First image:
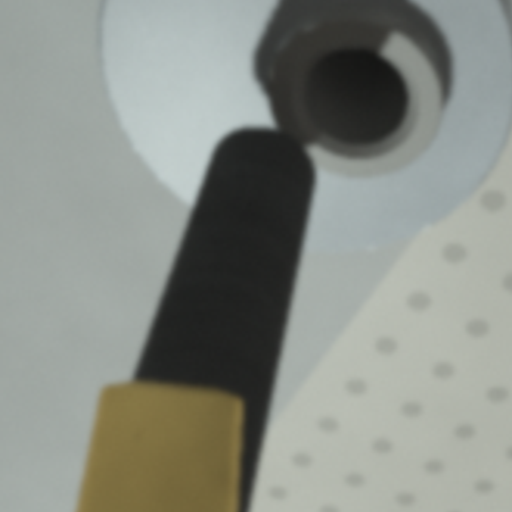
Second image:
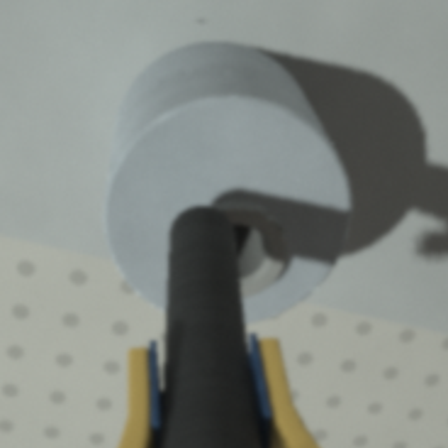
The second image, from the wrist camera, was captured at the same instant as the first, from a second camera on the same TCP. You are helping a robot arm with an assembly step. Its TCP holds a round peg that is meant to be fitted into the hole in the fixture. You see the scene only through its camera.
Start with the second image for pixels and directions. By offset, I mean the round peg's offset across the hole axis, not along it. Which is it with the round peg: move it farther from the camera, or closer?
Move it farther from the camera, 13 mm.

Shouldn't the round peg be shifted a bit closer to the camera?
No

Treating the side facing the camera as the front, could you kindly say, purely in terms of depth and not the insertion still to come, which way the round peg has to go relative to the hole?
Toward the back

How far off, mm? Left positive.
8 mm

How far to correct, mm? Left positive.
-8 mm

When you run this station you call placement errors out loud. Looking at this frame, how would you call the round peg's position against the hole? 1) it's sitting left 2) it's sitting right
1

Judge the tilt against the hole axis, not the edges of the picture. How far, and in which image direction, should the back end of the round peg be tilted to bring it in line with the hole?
2° to the right

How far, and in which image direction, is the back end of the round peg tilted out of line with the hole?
2° to the left

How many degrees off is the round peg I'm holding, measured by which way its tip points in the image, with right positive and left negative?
2°
